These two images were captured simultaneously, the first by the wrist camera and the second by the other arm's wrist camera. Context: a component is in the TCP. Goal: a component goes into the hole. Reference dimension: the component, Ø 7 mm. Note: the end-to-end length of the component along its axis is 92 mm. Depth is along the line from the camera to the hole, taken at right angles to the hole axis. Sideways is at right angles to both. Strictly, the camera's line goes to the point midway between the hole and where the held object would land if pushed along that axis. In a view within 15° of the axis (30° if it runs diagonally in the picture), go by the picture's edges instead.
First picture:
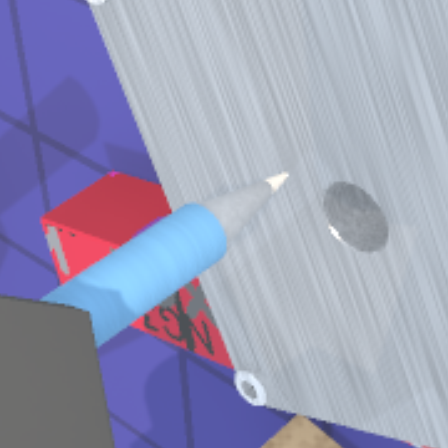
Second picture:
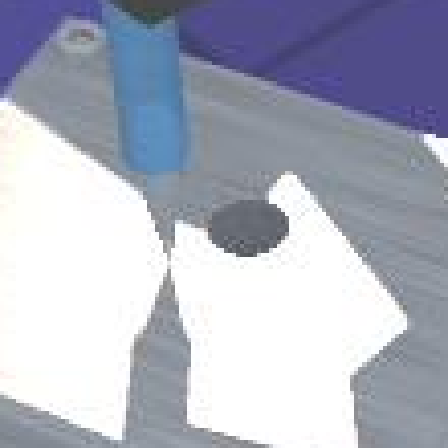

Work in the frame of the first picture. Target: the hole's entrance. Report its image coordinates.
(354, 218)
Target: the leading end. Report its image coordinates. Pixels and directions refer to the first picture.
(285, 174)
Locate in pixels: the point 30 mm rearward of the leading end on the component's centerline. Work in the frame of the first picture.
(98, 303)
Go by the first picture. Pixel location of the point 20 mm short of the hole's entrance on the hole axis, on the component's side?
(233, 314)
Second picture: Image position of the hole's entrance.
(247, 226)
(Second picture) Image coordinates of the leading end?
(169, 259)
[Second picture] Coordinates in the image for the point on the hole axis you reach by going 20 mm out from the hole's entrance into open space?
(238, 85)
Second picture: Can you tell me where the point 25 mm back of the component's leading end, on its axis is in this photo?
(145, 68)
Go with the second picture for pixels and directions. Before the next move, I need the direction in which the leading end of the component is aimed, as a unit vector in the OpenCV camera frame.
[0.03, 0.62, 0.78]
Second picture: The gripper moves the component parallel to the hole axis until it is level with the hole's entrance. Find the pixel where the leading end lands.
(169, 260)
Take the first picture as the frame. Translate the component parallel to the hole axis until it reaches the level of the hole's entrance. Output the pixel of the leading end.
(286, 174)
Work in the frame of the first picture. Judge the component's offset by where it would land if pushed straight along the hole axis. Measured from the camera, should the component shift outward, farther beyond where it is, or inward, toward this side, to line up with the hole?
Inward
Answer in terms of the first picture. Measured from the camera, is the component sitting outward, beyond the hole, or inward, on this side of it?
Outward
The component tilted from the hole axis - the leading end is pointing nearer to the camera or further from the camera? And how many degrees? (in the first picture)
further, 4 degrees
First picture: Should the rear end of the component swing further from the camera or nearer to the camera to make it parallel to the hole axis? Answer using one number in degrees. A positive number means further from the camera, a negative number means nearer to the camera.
4
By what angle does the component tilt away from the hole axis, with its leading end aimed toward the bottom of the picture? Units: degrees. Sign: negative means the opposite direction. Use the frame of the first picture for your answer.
1
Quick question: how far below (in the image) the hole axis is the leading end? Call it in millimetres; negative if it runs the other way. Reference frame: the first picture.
-8.5
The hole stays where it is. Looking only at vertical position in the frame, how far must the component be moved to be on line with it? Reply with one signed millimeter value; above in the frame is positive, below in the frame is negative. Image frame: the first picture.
-8.5 mm
